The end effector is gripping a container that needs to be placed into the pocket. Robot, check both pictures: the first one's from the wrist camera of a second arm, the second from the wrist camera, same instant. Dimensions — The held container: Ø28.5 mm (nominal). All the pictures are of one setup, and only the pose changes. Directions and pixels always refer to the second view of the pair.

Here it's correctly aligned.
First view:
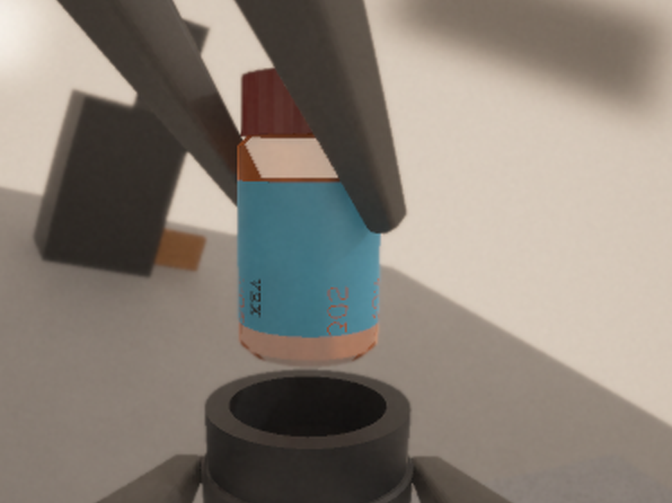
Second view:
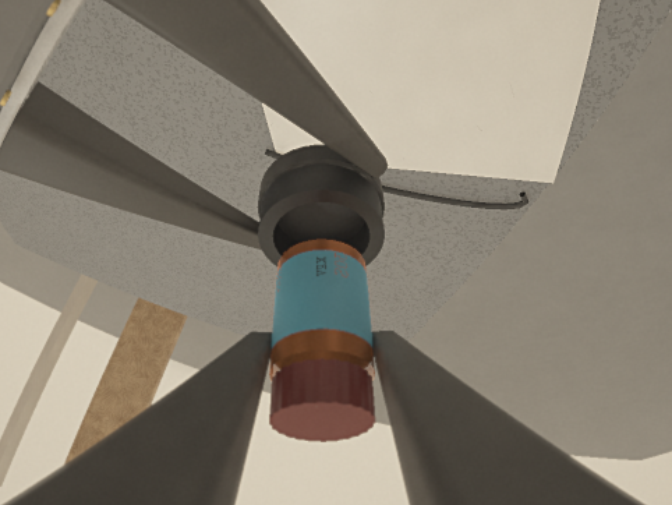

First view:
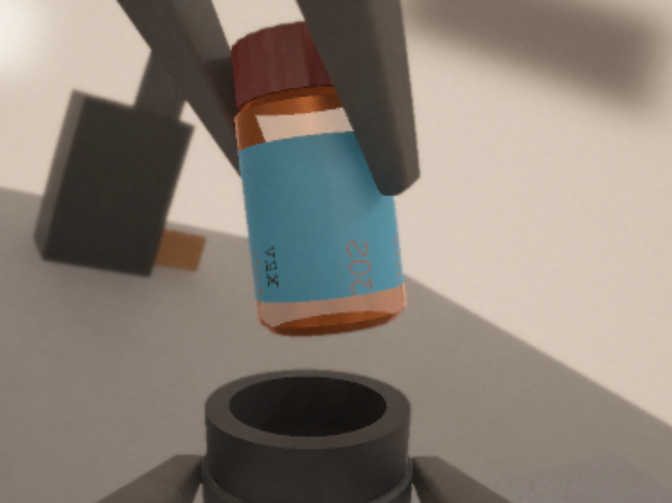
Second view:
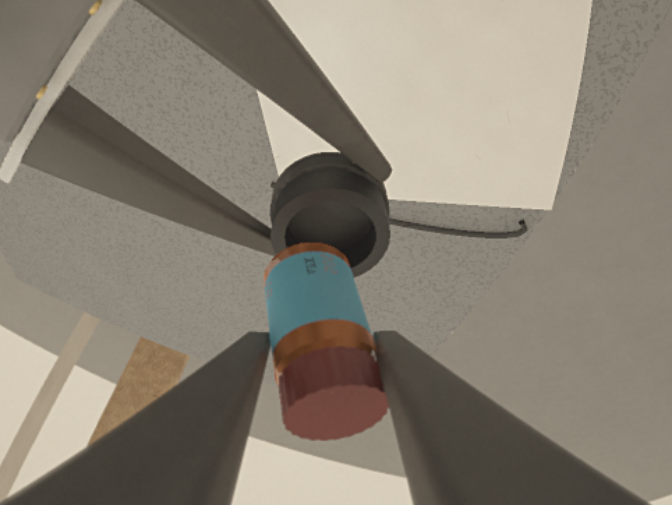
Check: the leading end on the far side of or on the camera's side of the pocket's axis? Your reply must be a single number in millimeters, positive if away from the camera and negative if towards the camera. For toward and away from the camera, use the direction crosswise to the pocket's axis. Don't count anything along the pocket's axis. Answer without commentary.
-1.5
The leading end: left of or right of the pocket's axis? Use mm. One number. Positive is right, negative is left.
-8.4
